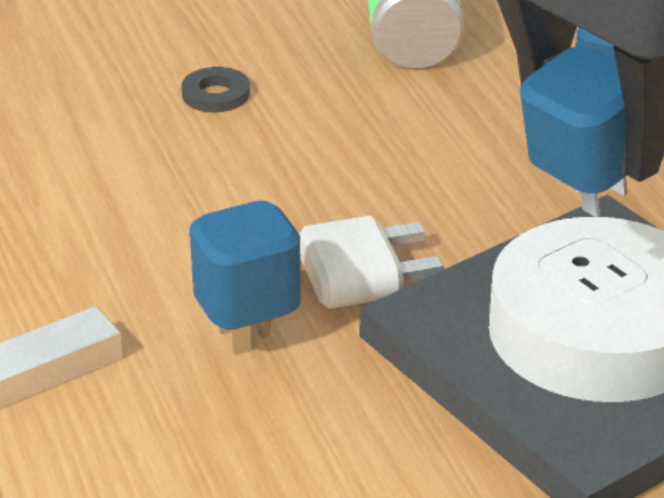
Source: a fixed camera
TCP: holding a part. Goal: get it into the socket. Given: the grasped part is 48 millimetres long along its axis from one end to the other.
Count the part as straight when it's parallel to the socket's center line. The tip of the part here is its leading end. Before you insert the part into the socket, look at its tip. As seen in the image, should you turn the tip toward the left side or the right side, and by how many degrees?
The left side, 9 degrees
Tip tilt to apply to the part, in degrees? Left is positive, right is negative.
+9°
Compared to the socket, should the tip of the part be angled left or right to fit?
Left.
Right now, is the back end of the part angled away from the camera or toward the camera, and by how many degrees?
Toward the camera, 9 degrees
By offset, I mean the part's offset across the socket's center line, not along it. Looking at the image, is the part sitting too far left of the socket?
Yes
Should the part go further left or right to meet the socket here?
right
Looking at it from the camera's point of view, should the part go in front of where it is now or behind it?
behind
